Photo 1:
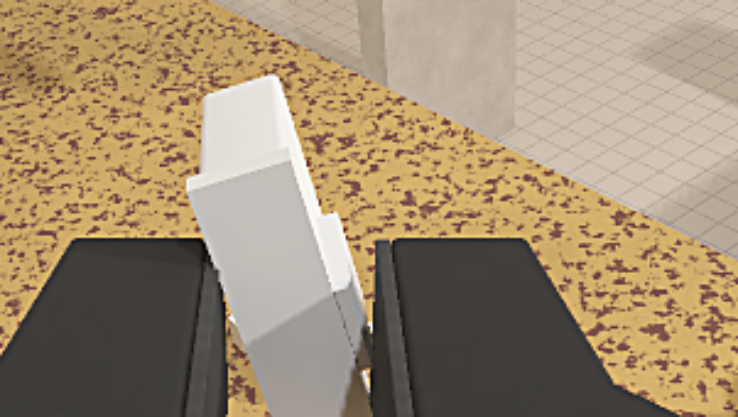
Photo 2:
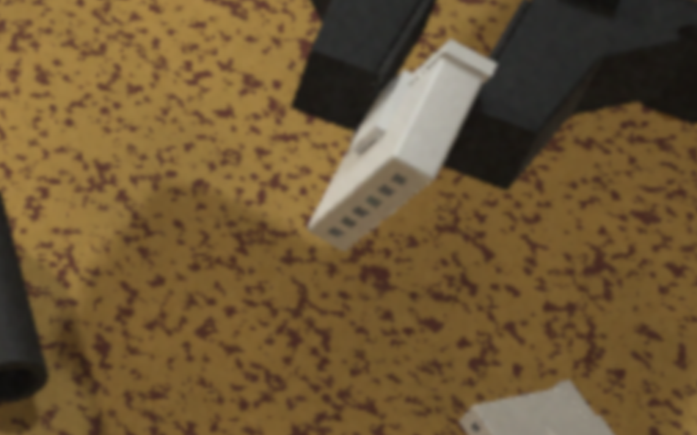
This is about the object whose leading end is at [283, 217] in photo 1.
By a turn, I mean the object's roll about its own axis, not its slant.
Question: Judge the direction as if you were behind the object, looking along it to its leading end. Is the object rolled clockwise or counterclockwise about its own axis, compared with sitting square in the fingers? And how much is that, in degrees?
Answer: counterclockwise, 17°

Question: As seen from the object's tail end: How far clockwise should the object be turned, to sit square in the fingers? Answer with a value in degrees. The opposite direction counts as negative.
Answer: 17

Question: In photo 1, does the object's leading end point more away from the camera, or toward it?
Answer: away
